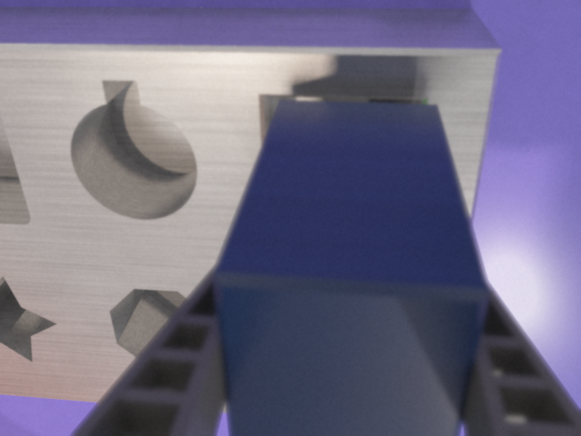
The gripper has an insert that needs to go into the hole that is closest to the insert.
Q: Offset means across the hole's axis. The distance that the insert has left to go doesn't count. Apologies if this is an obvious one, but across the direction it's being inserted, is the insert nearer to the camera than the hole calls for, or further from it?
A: nearer

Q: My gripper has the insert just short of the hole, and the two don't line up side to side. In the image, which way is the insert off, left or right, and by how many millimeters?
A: Right, 3 mm
